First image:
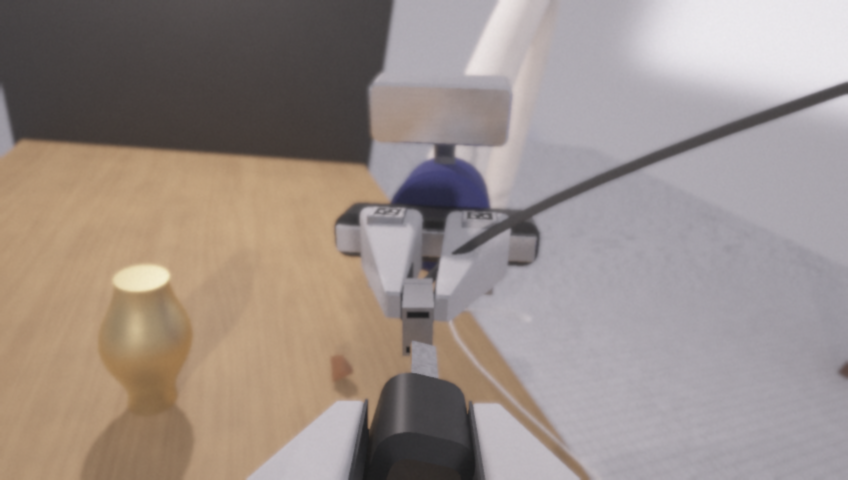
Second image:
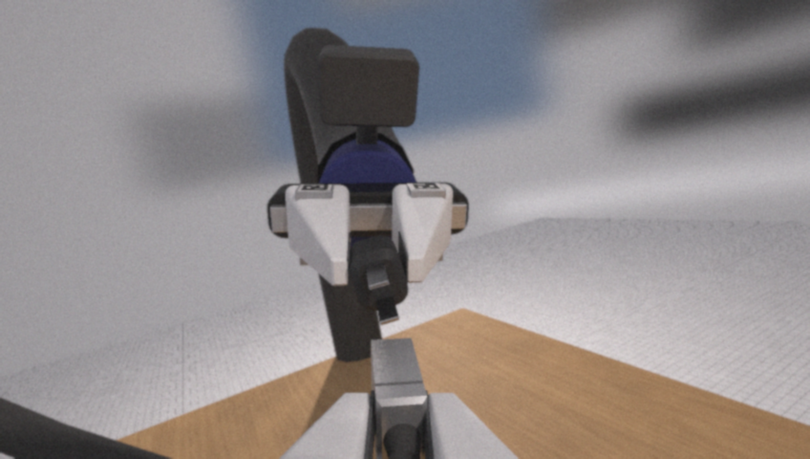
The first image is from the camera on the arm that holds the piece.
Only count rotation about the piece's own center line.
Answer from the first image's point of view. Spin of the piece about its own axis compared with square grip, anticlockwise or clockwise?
Clockwise

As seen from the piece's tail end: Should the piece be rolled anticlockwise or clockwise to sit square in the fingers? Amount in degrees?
15 deg anticlockwise
